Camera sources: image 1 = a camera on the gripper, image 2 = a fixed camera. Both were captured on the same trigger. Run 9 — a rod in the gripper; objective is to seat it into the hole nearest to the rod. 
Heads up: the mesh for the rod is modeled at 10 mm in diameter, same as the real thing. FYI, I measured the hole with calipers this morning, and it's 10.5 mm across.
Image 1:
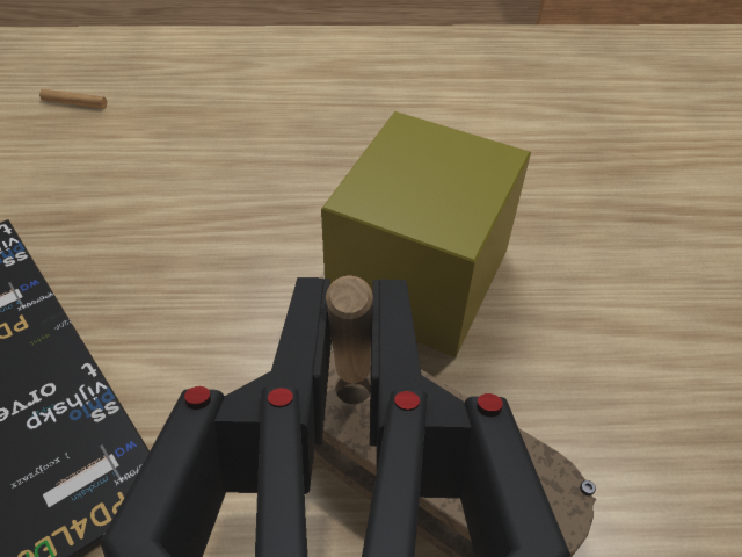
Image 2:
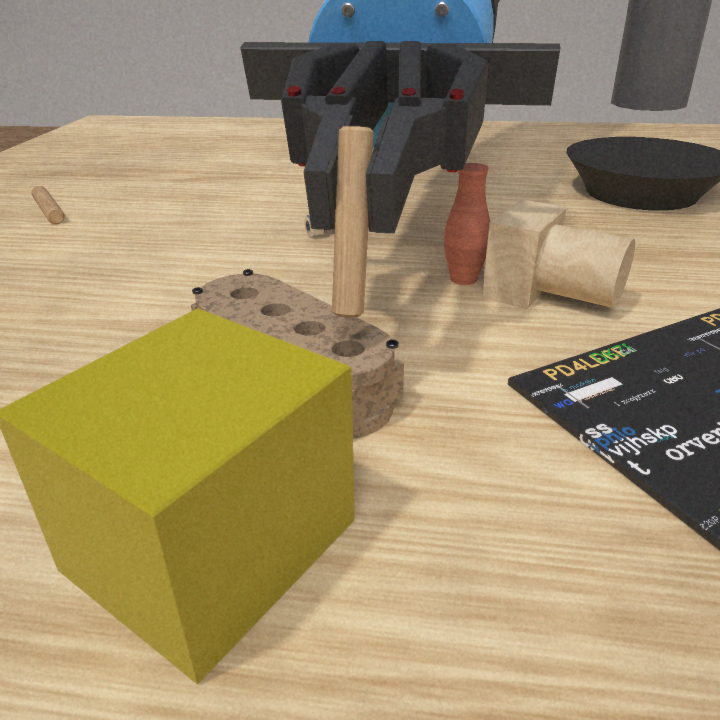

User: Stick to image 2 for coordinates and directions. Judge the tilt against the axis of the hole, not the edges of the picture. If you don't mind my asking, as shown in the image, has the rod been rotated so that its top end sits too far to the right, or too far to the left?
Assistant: Its top end sits 4.0° too far to the right.
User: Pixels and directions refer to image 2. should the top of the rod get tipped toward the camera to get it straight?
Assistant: yes
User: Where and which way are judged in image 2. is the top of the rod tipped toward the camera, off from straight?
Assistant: no
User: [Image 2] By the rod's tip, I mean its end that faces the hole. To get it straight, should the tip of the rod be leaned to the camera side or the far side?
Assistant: Lean it 16.8° to the far side.
